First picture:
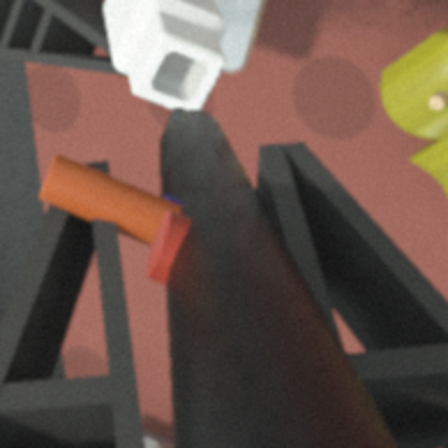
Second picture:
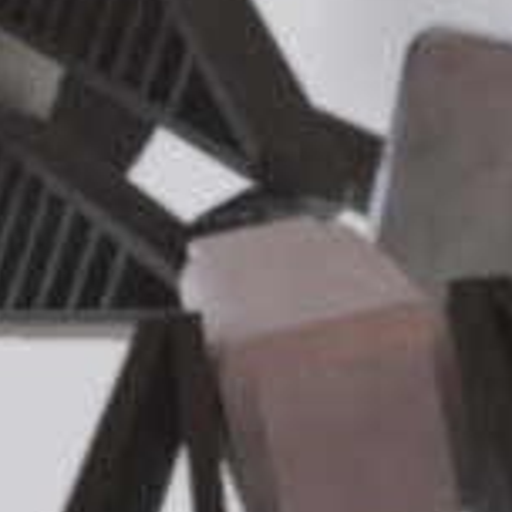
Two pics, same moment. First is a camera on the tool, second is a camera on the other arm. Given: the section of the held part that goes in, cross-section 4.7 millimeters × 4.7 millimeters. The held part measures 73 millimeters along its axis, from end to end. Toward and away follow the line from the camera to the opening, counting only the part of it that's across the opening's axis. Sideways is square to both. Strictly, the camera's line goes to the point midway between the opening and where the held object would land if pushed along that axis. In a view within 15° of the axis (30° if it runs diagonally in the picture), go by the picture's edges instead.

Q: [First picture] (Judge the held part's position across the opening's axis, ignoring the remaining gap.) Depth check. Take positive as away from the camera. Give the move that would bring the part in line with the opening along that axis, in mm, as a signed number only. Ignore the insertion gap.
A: -0.8
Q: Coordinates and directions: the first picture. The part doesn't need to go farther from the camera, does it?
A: No, it doesn't.
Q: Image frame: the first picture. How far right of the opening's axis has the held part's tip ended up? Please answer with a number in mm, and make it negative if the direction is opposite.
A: -1.0
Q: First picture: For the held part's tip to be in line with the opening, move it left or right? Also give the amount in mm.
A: 1.0 mm right
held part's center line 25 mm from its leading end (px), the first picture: (207, 206)
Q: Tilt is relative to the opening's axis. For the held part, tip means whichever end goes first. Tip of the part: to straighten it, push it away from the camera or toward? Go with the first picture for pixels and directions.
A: Toward
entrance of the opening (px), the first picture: (179, 76)
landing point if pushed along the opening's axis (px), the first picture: (173, 85)
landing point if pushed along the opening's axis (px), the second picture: (243, 295)
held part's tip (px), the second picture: (218, 252)
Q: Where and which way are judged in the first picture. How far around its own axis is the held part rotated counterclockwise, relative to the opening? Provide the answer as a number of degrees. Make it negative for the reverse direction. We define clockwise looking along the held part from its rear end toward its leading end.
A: +3
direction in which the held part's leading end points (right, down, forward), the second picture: [-0.20, -0.12, -0.97]
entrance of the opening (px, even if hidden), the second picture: (261, 288)
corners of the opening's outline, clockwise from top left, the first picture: (168, 48), (212, 65), (190, 104), (147, 88)
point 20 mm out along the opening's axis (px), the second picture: (213, 210)
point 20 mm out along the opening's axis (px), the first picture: (212, 182)
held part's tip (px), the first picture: (187, 133)
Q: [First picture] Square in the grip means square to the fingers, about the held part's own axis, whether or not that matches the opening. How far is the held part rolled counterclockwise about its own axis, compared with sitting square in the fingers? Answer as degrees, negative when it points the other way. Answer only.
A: -28
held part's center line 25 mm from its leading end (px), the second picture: (260, 224)
